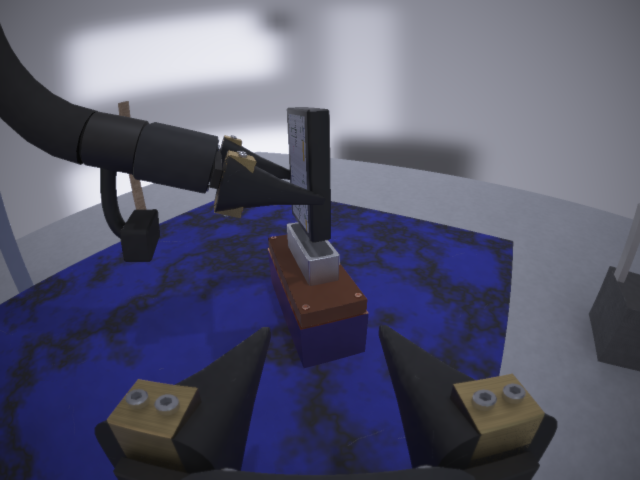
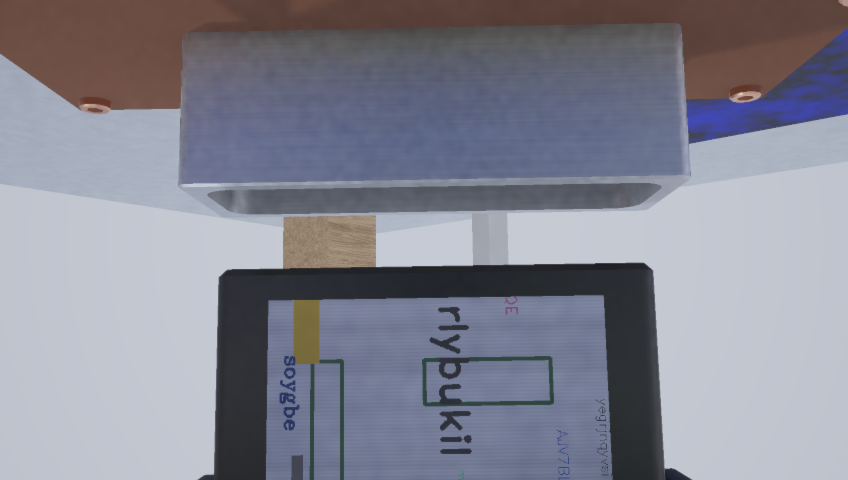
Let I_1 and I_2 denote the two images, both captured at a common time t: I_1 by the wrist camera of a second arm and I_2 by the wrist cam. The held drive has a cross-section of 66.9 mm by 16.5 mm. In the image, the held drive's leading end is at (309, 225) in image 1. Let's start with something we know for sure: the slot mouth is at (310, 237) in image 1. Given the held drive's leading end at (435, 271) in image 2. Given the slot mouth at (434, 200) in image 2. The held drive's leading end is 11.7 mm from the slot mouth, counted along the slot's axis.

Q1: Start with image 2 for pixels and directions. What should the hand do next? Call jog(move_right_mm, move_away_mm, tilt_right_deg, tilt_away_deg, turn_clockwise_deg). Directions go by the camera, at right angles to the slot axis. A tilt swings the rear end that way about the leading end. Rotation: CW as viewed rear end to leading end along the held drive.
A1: jog(0.0, 0.0, 0, 0, 0)
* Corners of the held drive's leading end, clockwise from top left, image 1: (293, 214), (307, 212), (330, 239), (312, 242)
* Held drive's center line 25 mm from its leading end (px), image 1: (308, 198)
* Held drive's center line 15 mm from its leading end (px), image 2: (436, 365)
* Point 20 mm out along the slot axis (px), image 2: (436, 322)
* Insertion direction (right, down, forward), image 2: [-0.01, -0.99, 0.15]
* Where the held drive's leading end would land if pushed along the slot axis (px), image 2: (434, 200)
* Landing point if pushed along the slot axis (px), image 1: (310, 237)
